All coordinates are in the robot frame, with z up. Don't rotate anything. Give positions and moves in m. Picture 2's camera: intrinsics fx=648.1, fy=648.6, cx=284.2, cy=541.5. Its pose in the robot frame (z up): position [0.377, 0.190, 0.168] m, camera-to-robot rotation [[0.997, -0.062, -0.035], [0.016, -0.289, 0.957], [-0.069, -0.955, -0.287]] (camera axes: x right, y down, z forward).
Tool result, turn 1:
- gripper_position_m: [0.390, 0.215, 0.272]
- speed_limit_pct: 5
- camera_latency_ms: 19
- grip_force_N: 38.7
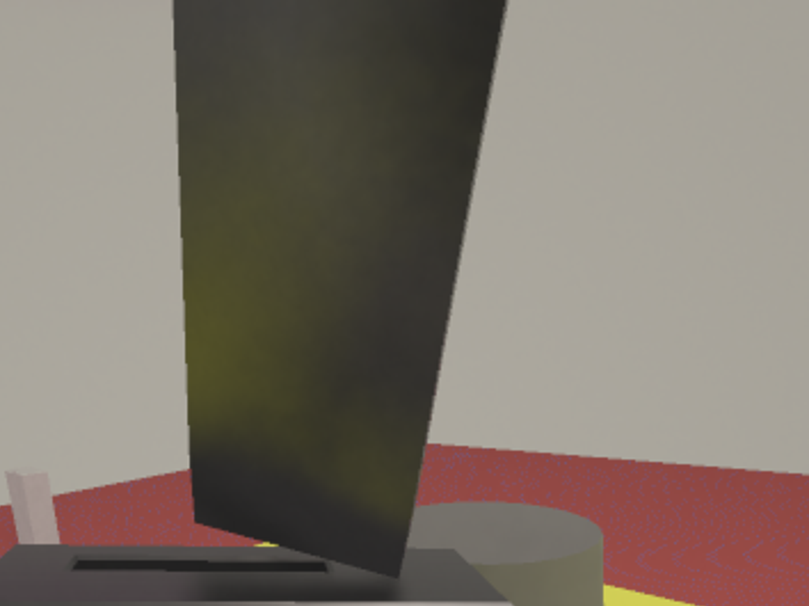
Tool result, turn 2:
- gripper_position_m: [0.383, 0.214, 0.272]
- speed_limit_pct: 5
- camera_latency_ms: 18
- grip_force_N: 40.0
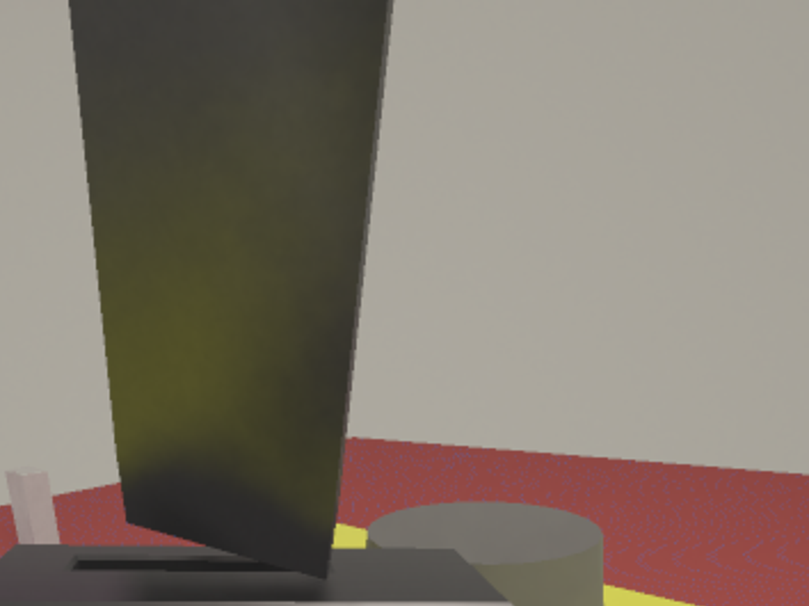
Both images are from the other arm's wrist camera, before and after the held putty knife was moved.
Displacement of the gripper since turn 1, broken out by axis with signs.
[-0.007, -0.001, 0.000]
